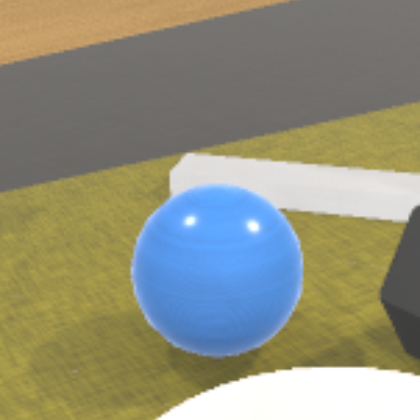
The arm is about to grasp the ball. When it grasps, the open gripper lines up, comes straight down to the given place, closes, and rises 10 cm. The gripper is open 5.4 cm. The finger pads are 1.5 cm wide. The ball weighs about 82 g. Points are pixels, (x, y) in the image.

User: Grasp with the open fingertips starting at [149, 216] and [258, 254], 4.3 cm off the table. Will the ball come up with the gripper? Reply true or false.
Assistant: false
